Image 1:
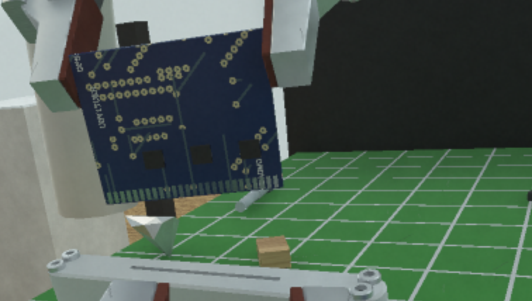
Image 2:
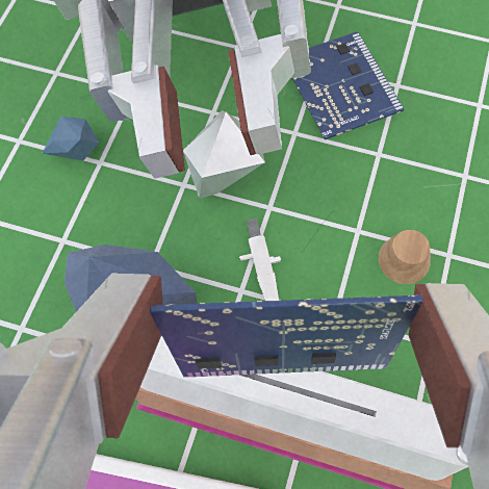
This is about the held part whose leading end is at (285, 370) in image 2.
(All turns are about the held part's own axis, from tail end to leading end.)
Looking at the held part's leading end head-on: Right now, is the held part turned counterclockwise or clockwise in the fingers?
clockwise

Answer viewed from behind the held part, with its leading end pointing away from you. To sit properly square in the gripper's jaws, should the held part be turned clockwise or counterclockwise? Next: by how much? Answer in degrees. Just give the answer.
4 deg clockwise

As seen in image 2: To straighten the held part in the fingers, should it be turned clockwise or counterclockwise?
clockwise

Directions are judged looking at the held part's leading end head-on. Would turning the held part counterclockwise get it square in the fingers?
yes
